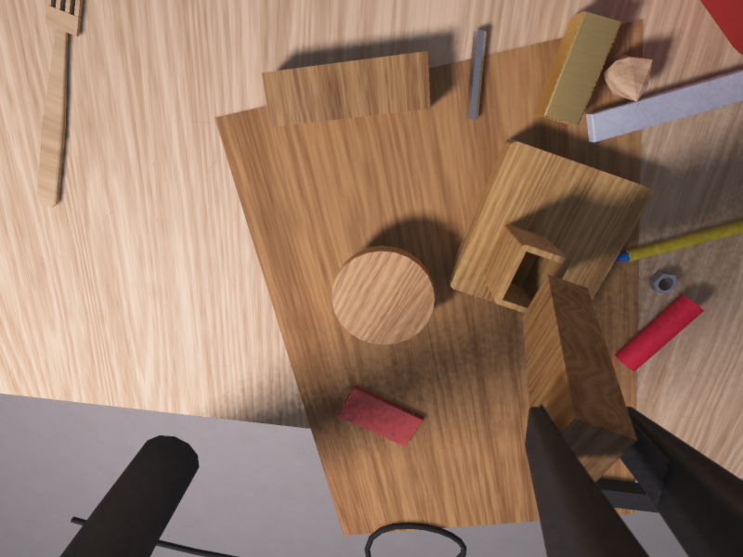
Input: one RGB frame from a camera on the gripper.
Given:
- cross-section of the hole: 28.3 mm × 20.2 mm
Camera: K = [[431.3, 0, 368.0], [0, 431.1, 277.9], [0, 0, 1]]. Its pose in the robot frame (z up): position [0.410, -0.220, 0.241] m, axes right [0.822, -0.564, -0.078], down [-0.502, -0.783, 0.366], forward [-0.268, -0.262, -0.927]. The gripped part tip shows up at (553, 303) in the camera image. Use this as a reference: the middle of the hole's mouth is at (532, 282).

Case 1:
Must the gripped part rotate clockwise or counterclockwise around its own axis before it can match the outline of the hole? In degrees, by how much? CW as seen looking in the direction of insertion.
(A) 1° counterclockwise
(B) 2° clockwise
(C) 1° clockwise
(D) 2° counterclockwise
B
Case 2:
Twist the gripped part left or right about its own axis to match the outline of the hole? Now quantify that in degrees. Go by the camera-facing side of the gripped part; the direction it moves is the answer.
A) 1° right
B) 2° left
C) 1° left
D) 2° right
D
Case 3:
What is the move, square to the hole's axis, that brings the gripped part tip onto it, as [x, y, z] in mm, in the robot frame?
[-3.2, 10.5, 0.0]
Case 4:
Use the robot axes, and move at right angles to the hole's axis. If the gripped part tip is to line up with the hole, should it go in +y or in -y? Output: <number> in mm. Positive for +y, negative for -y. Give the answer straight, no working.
+10.5
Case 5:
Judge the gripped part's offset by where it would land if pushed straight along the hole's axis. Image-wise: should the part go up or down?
Up
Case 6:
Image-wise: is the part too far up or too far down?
Too far down
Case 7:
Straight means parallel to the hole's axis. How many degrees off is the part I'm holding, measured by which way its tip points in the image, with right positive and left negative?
10°
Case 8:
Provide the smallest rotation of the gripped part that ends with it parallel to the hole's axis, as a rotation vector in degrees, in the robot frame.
[-3, 14, 0]
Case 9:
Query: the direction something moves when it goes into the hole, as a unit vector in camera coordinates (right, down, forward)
[0.08, -0.37, 0.93]
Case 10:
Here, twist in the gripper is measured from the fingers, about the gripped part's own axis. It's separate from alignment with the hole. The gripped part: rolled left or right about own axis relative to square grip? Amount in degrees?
15° right
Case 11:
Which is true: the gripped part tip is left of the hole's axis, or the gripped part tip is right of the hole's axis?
right
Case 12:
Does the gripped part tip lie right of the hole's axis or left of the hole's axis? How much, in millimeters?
8.6 mm right
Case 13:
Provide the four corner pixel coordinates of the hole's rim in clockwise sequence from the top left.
(526, 251), (563, 263), (538, 311), (502, 299)
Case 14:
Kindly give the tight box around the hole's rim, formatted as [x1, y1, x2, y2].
[502, 251, 563, 311]
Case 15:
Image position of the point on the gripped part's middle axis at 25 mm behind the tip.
(559, 334)
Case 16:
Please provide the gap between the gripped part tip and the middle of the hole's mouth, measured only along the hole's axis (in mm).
10.1
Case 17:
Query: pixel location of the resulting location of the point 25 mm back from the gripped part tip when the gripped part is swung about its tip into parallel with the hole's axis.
(571, 326)
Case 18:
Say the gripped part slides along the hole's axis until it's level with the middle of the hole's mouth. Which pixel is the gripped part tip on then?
(547, 295)
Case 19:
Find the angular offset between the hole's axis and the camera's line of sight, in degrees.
27
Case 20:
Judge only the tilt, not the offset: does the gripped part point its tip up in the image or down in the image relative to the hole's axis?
up
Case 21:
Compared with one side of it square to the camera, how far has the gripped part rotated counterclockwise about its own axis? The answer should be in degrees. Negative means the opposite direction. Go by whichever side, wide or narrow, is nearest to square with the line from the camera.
-34
